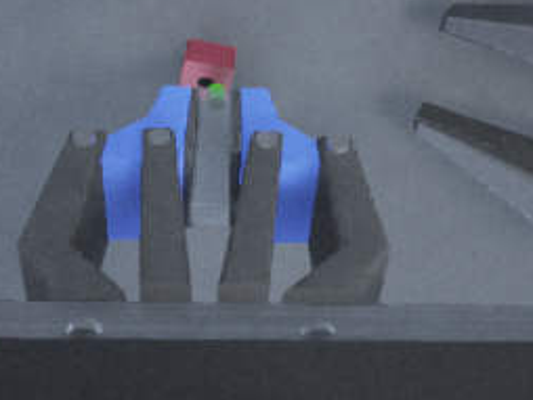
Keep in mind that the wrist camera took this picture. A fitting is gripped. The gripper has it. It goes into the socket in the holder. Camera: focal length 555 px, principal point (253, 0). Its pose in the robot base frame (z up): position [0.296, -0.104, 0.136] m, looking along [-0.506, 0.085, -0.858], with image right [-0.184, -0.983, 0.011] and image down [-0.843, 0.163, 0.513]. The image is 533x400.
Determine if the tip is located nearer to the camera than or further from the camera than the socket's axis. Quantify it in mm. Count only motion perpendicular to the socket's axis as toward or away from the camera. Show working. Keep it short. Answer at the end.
Tip at (216, 86), socket at (205, 82)
Gap along the axis ≈ 0.8 mm
Pushed straight in, it lands at (216, 84)
Its miss has a component of 0.8 px further from the camera
Scale that way ≈ 2.7 px/mm
Offset = 0.8 / 2.7 = 0.3 mm
Final answer: Further, 0.3 mm

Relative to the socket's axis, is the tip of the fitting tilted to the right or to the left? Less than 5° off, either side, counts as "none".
none

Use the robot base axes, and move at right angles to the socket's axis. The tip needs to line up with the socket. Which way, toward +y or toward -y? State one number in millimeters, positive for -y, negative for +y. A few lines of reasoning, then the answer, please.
Move to the right ≈ -3.2 mm, along [-0.29, -0.96, 0.00]
Move further from the camera ≈ -0.3 mm, along [-0.96, 0.29, 0.00]
y: -3.2 × -0.96 + -0.3 × 0.29 = 3.0 mm
Final answer: -3.0

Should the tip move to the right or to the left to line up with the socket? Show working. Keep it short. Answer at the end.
Tip at (216, 86), socket at (205, 82)
Gap along the axis ≈ 0.8 mm
Pushed straight in, it lands at (216, 84)
Its miss has a component of 11.0 px to the right
Scale that way ≈ 3.47 px/mm
Offset = 11.0 / 3.47 = 3.2 mm
Final answer: Left

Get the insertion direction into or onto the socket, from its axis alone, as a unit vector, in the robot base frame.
[0.00, 0.00, -1.00]

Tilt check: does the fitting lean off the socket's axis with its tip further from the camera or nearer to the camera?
Further

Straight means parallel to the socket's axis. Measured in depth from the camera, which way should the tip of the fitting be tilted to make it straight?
Toward the camera

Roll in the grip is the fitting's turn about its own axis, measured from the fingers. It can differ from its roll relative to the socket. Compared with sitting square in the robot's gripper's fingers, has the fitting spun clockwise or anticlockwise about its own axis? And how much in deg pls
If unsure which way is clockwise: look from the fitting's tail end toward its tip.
Hard to tell from this view: somewhere between 6° clockwise and 33° anticlockwise. A closer look or another angle would help.

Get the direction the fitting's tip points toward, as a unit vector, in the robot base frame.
[-0.19, 0.06, -0.98]

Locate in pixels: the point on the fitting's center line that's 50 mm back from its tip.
(210, 203)

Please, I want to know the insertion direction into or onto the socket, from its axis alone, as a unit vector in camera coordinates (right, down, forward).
[-0.01, -0.51, 0.86]

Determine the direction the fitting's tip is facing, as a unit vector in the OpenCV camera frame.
[-0.04, -0.33, 0.94]

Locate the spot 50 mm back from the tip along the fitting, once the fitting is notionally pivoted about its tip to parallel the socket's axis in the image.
(205, 239)
